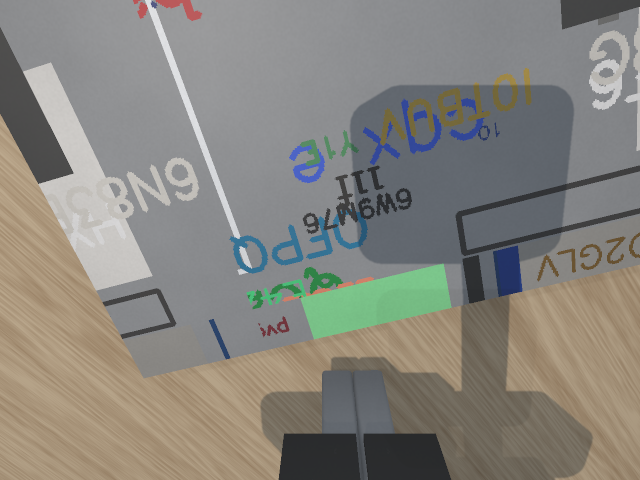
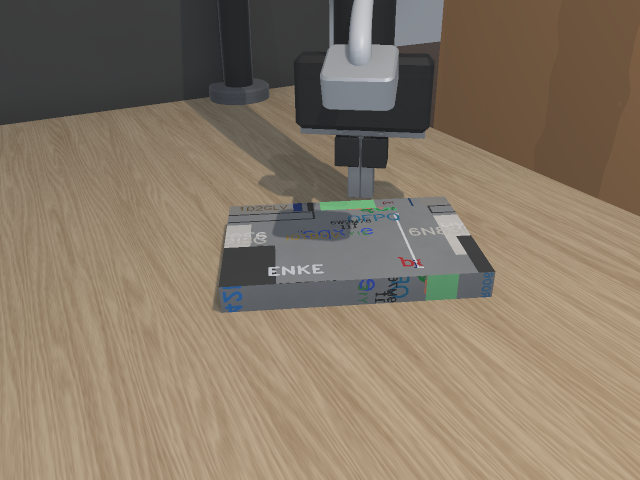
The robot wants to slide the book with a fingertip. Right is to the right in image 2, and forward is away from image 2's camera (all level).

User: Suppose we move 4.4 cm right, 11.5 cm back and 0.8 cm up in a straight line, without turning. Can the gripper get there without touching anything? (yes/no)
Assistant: no
